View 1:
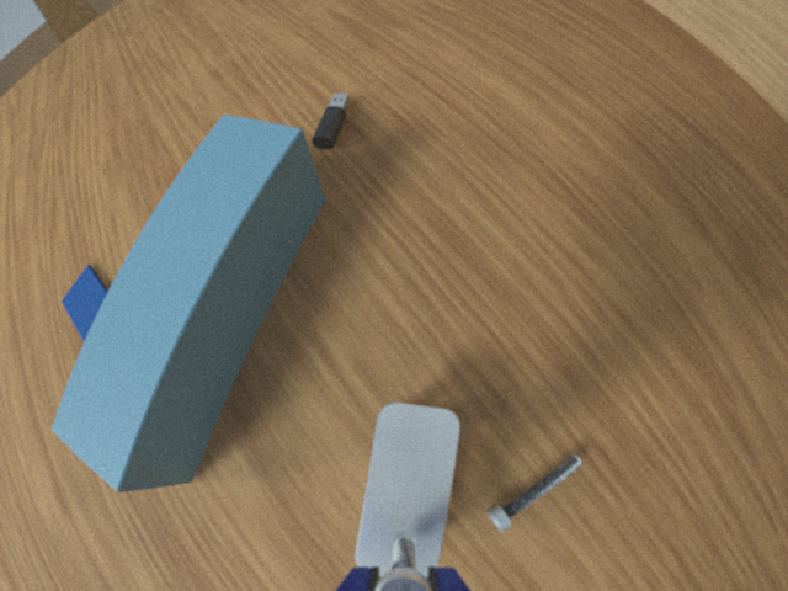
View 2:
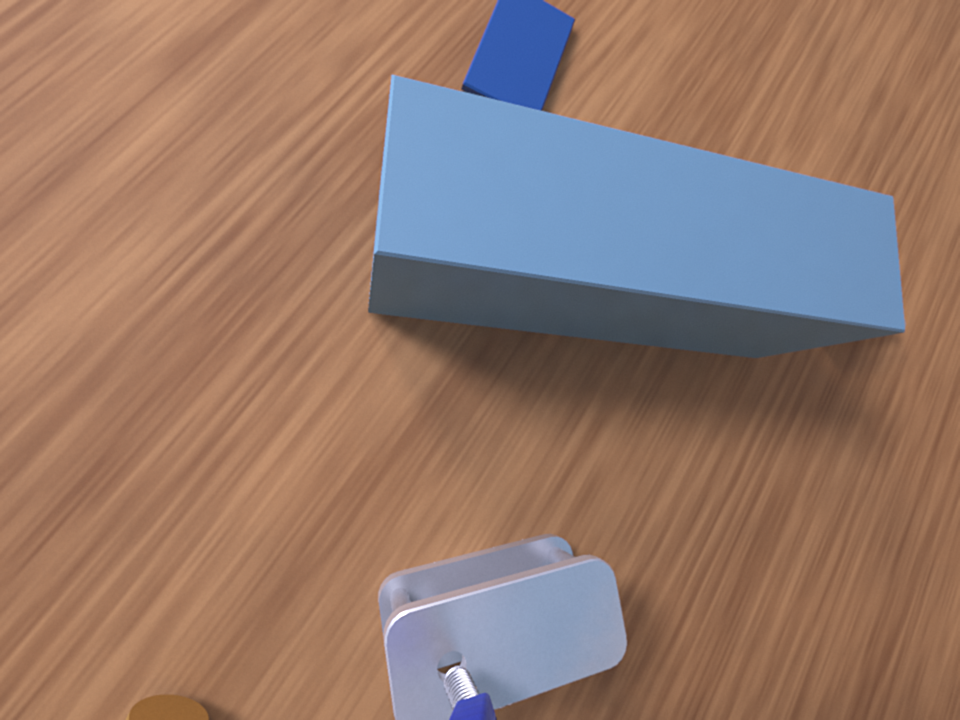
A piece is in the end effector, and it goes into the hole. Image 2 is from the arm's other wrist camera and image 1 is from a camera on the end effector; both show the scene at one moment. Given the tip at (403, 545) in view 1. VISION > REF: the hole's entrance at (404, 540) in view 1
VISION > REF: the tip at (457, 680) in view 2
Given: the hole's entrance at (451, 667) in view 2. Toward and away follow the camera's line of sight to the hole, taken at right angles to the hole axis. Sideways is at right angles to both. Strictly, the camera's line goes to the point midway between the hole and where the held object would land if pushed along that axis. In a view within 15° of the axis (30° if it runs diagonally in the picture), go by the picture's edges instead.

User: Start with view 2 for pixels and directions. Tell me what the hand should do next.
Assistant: It's lined up and straight, so guide it straight in.
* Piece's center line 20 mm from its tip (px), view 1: (403, 567)
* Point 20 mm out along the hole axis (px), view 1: (404, 560)
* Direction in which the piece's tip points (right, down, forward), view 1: [0.03, 0.34, 0.94]
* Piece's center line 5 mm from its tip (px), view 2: (462, 693)
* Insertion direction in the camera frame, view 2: [-0.26, 0.14, 0.96]
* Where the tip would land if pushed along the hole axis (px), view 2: (451, 666)
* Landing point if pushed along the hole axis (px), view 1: (404, 540)
